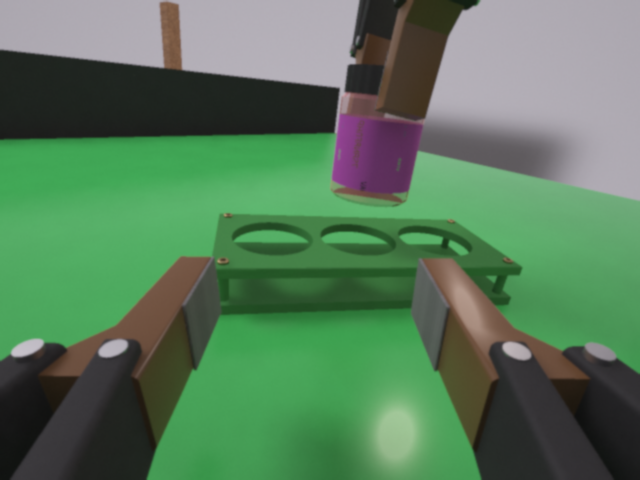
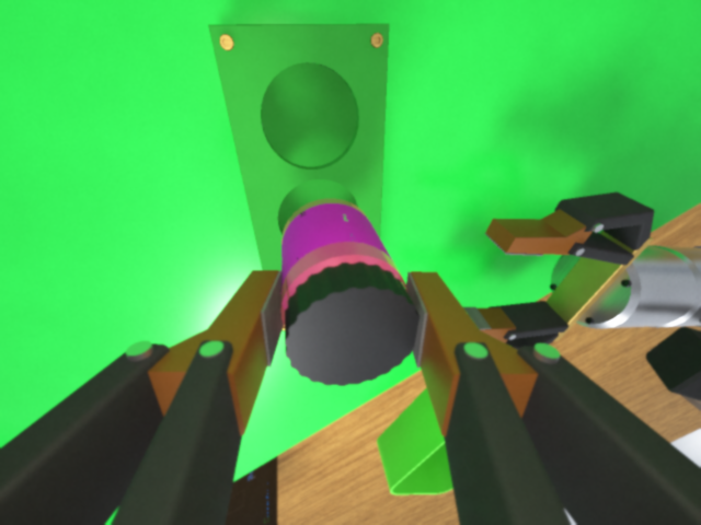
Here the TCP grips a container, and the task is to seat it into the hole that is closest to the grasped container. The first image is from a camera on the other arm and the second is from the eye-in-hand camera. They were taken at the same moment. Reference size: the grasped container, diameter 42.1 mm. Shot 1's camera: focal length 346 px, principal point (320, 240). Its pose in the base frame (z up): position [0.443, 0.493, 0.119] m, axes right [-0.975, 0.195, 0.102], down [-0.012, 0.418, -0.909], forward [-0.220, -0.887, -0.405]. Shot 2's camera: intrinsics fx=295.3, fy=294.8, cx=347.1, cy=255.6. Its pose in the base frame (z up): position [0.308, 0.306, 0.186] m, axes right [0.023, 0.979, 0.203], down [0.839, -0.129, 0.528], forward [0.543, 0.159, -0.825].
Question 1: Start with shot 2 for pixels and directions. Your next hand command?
Move the container 1 mm left and 1 mm farther from the camera. Then push it straight in.

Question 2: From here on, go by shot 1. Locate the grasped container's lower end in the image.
(367, 196)

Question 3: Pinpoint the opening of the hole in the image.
(358, 238)

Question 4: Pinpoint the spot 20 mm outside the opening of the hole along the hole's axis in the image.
(363, 205)

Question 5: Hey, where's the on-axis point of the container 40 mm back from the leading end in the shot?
(380, 119)

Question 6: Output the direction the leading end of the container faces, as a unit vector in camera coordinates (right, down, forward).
[-0.11, 0.92, 0.38]

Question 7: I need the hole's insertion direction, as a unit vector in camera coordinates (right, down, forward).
[-0.10, 0.91, 0.40]

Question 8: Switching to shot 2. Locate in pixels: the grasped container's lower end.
(328, 239)

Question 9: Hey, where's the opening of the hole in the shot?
(319, 219)

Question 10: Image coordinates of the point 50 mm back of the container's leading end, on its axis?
(347, 312)

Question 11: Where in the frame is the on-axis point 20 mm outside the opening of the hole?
(324, 236)

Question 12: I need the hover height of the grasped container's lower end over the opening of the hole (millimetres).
26 mm

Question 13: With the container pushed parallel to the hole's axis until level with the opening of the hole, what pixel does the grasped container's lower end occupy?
(320, 216)

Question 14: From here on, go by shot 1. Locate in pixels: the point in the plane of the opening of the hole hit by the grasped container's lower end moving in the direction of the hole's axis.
(360, 238)

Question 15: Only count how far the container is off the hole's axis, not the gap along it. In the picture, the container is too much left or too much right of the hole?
Too much right
